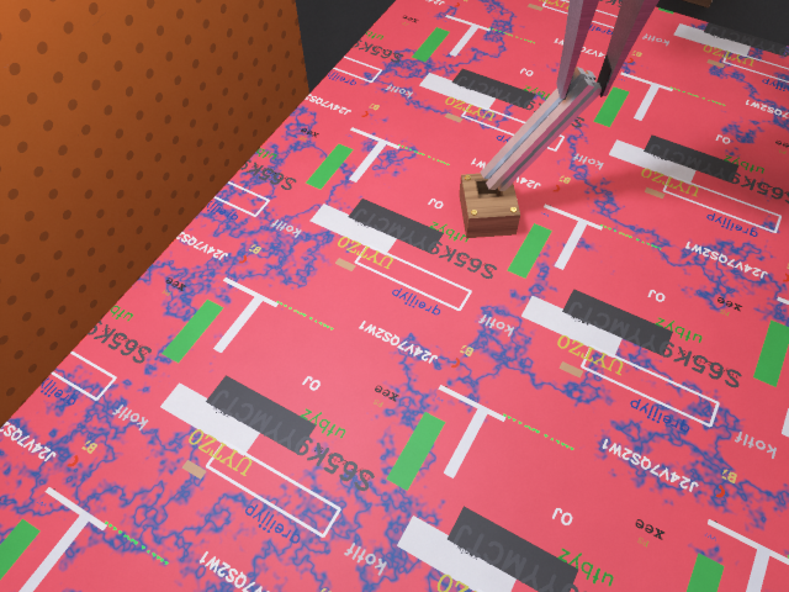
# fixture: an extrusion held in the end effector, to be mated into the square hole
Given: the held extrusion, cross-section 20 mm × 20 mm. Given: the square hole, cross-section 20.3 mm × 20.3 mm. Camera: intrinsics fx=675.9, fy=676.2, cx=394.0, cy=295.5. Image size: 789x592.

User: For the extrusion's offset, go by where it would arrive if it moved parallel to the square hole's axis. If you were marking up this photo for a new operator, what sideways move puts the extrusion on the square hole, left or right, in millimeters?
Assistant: Left, 2.2 mm
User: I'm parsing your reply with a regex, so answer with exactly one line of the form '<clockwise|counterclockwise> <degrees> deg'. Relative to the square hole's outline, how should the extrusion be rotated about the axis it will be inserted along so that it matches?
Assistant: clockwise 17.2 deg
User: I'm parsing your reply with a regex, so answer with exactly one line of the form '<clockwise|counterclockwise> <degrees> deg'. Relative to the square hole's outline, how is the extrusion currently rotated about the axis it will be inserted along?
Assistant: counterclockwise 17.2 deg
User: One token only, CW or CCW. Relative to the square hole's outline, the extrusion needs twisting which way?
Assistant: CW
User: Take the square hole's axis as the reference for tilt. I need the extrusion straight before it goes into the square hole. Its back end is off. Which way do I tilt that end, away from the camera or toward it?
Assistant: Toward the camera.
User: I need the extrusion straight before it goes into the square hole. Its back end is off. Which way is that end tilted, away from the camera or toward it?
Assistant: Away from the camera.
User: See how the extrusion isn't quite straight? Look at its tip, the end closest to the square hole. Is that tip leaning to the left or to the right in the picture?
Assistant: Left
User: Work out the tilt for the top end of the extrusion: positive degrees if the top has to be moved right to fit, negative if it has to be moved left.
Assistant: -30.4°
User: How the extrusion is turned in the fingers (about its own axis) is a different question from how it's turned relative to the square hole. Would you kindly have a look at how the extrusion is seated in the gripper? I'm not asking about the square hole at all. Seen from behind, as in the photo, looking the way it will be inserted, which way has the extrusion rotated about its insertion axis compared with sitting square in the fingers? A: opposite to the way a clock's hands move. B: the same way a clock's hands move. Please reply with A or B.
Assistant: A
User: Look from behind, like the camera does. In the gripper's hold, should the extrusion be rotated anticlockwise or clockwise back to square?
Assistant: It should be rotated clockwise by 18.4 degrees.
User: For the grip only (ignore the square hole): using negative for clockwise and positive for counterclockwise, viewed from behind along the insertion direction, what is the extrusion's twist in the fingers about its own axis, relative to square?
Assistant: 18.4°
